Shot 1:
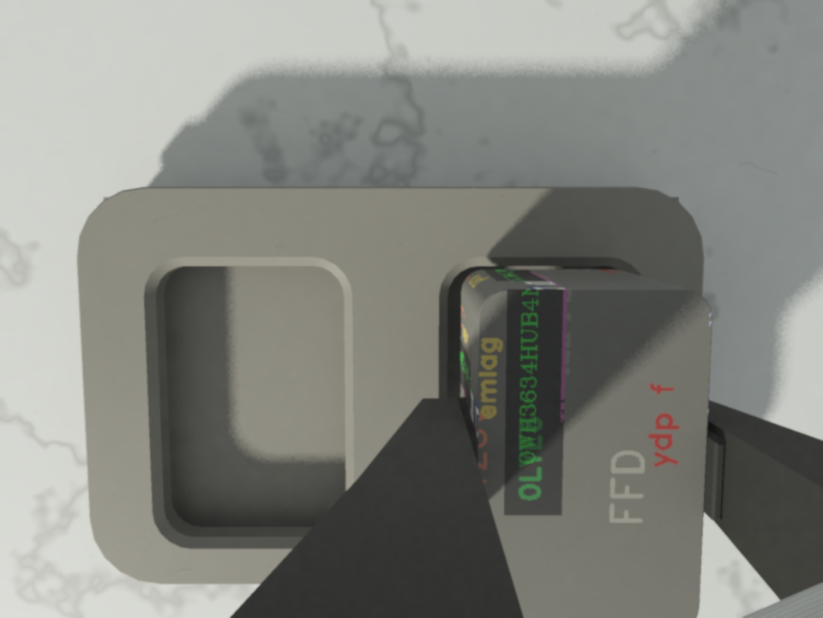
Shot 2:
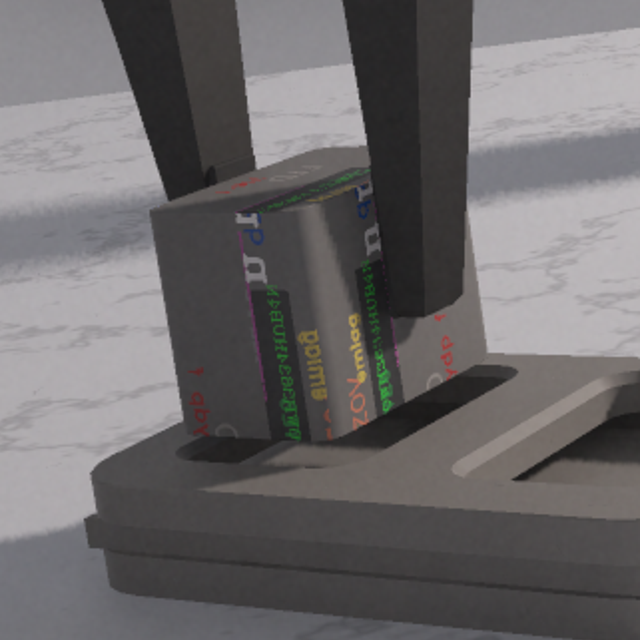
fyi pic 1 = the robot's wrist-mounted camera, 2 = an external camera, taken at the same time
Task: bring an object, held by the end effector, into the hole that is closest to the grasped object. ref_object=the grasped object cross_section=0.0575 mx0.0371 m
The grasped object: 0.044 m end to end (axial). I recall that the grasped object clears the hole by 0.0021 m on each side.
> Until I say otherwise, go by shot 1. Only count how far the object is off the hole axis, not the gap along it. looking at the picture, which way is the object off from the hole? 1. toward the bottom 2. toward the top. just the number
2

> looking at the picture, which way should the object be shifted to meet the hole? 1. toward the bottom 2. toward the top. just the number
1

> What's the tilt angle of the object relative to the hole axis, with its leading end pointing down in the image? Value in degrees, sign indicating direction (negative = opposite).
0.0

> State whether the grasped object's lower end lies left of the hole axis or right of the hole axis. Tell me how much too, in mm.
right, 0.5 mm
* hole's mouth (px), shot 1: [541, 406]
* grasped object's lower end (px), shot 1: [546, 403]
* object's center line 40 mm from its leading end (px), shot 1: [586, 459]
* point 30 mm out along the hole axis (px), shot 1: [567, 445]
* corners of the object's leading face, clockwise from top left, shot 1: [461, 269], [637, 269], [628, 531], [459, 531]
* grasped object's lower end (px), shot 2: [340, 393]
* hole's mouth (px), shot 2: [351, 411]
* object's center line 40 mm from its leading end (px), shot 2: [310, 195]
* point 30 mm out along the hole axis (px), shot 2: [329, 264]
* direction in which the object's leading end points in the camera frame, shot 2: [0.13, 0.97, 0.19]
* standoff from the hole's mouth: 4.2 mm
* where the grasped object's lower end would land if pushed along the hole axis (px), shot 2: [344, 413]
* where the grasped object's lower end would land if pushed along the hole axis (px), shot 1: [543, 398]
